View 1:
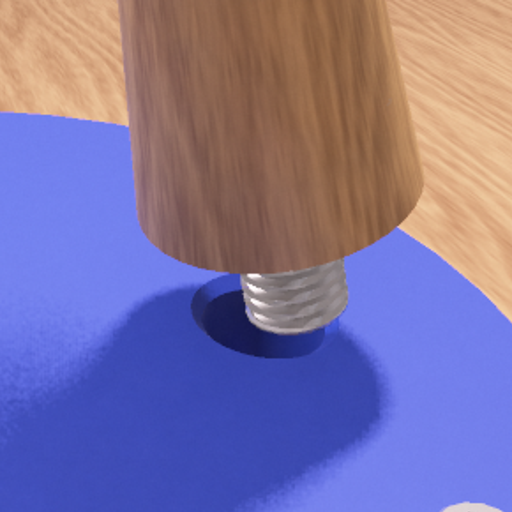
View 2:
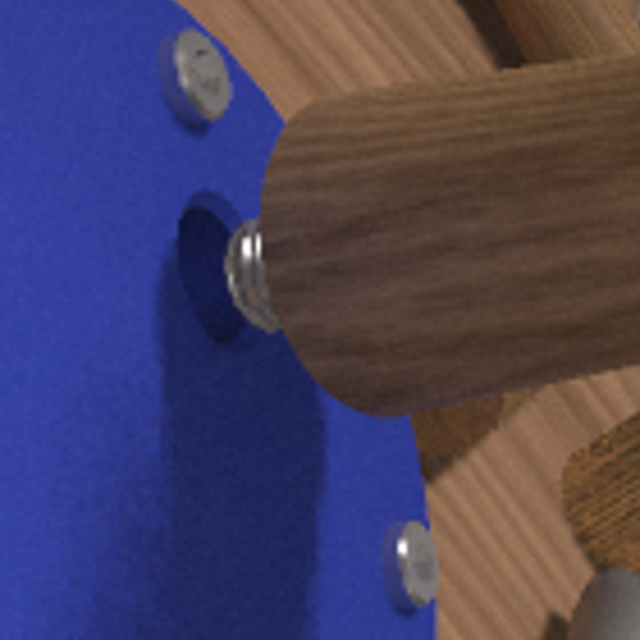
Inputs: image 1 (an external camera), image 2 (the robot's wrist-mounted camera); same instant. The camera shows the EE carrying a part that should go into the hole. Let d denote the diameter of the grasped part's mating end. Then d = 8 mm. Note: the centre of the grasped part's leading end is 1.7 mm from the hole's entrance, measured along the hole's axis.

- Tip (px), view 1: [298, 306]
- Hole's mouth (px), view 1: [265, 314]
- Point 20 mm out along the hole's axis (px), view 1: [303, 84]
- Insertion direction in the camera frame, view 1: [-0.13, 0.79, 0.60]
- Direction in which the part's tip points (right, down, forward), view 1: [0.14, 0.78, 0.61]
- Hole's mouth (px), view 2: [223, 271]
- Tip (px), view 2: [262, 274]
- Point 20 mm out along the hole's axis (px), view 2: [486, 210]
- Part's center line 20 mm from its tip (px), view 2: [489, 233]
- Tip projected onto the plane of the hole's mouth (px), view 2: [242, 279]
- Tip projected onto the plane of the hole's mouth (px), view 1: [294, 325]

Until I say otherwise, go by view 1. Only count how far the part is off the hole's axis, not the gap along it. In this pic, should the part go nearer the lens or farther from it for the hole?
Farther

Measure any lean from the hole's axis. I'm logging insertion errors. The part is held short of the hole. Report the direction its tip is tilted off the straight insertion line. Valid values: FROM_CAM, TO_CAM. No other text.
FROM_CAM

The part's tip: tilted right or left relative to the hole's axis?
Right

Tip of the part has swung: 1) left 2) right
2

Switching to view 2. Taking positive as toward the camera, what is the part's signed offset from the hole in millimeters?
-2.3 mm
